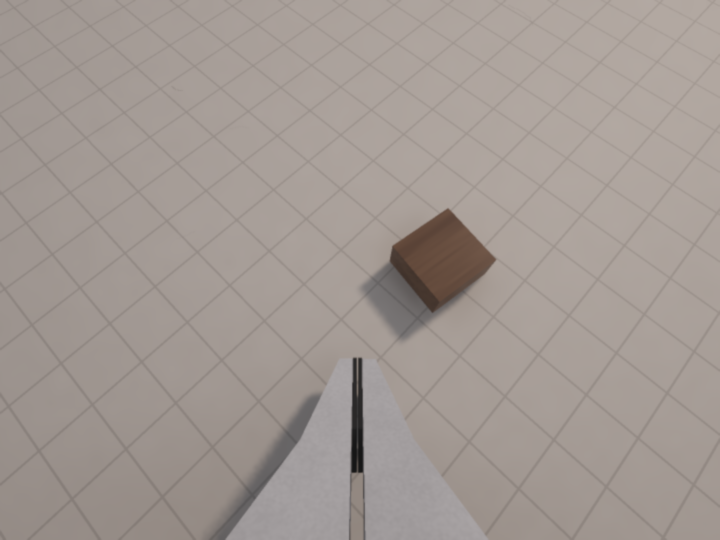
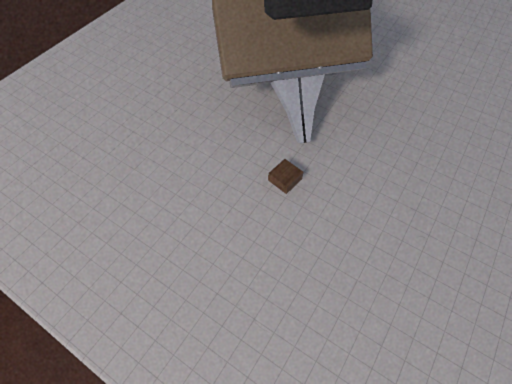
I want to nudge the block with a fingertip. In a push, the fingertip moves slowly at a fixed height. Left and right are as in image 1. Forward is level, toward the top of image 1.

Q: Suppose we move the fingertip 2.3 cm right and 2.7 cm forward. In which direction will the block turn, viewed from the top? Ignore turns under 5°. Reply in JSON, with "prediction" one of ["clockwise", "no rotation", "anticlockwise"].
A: {"prediction": "anticlockwise"}

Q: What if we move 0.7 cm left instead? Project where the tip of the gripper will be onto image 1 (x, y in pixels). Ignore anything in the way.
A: (331, 377)
